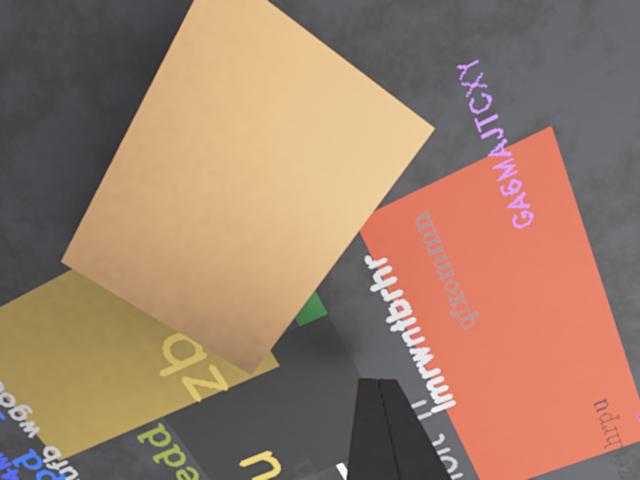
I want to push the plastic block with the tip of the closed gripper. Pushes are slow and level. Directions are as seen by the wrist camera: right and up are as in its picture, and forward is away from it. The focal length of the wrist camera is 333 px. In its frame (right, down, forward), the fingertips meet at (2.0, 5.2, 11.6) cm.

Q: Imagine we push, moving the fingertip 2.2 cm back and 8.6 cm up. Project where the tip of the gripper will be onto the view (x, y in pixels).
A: (388, 117)

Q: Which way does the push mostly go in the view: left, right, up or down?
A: up

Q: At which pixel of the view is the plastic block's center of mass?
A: (250, 192)

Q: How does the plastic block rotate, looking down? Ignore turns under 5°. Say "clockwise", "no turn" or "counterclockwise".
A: counterclockwise

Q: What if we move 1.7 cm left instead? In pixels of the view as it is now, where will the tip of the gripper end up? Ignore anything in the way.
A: (326, 389)

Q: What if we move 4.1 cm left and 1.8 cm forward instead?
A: (267, 369)
